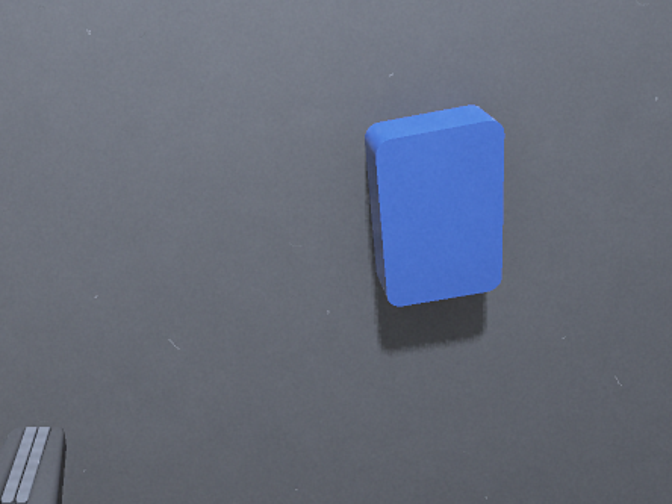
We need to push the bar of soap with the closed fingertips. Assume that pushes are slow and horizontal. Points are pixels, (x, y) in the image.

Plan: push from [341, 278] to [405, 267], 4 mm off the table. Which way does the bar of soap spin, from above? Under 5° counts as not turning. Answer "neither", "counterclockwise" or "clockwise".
counterclockwise
